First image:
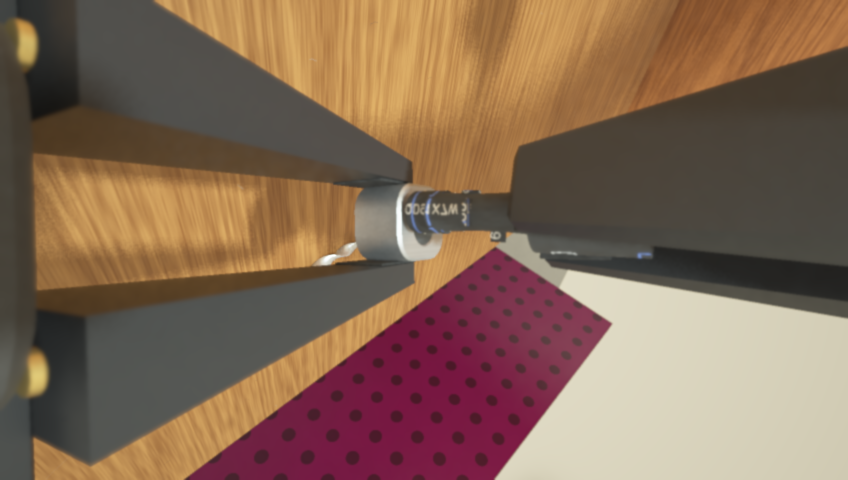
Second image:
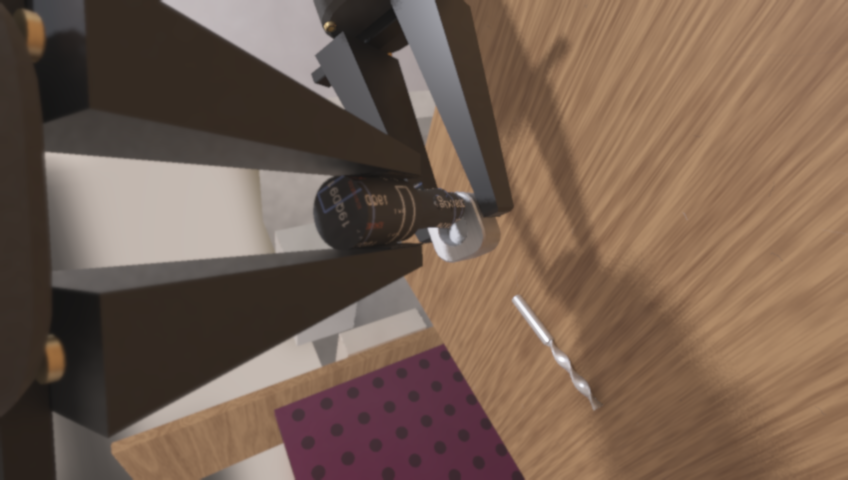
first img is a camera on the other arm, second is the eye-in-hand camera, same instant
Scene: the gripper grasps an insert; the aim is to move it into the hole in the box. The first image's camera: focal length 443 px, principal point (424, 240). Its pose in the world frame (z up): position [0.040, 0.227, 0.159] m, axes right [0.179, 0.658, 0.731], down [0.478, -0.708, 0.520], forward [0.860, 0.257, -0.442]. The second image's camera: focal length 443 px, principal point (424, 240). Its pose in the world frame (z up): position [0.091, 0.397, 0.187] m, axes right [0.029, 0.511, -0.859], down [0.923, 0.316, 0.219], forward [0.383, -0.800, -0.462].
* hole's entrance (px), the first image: (424, 224)
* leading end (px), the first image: (415, 212)
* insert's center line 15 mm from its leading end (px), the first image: (463, 212)
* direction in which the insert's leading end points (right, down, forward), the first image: [-0.87, -0.04, 0.50]
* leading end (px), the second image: (451, 207)
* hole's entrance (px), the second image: (452, 229)
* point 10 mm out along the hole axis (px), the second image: (439, 230)
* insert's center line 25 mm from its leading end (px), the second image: (414, 209)
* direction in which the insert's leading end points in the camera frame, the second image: [0.54, -0.08, 0.84]
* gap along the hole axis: 1.8 mm
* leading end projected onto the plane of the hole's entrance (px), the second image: (453, 207)
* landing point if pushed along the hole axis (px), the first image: (410, 212)
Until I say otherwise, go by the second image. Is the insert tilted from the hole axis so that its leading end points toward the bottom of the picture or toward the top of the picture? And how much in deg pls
2.0° up
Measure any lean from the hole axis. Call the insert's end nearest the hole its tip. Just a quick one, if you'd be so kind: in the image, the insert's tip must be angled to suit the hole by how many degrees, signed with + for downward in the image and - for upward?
+2.0°
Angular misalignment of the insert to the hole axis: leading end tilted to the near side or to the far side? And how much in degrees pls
1.8° to the near side
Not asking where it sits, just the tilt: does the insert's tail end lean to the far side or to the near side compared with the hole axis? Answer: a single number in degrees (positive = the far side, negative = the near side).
1.8
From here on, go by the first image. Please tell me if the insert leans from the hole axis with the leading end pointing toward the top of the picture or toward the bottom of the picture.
up
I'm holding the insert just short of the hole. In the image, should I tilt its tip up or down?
Down
